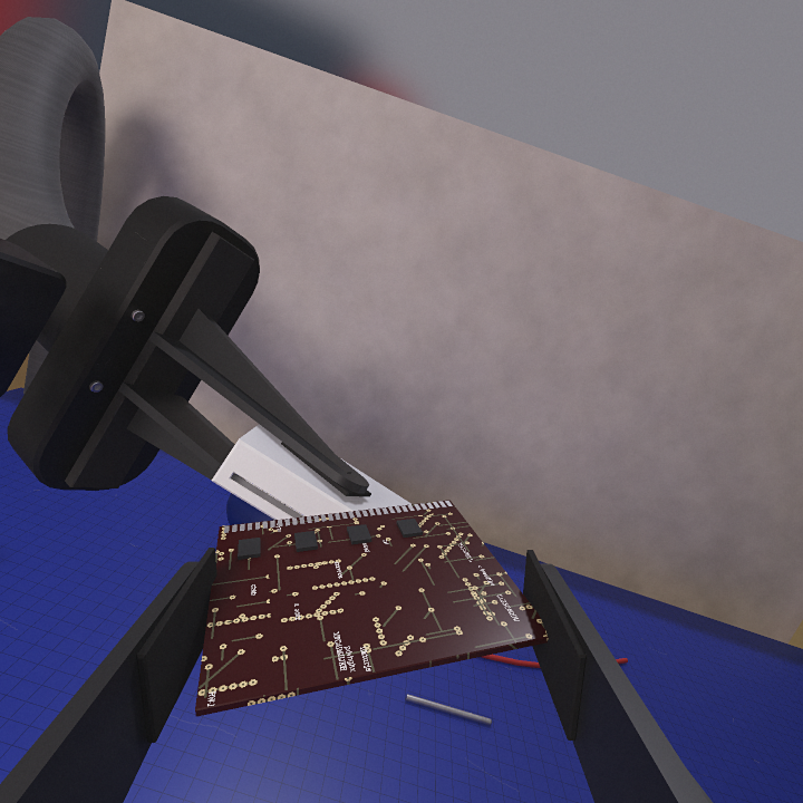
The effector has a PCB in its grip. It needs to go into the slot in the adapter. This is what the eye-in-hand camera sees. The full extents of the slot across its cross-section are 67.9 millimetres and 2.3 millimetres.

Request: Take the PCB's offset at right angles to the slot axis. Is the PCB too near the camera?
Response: Yes
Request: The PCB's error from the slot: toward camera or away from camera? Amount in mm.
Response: Toward camera, 13 mm.
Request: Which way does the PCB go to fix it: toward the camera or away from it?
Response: Away from the camera, 13 mm.
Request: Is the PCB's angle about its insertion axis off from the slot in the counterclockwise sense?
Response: Yes.
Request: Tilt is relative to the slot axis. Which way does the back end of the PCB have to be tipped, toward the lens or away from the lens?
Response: Toward the lens
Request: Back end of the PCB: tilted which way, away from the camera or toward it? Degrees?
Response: Away from the camera, 7°
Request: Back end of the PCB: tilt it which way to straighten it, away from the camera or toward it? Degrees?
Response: Toward the camera, 7°
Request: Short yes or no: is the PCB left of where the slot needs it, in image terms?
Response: No
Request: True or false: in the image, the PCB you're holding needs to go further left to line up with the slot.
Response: True
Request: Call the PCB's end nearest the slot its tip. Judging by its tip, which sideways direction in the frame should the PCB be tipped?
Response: Right
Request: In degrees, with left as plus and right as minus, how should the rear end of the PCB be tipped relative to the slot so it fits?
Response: +15°
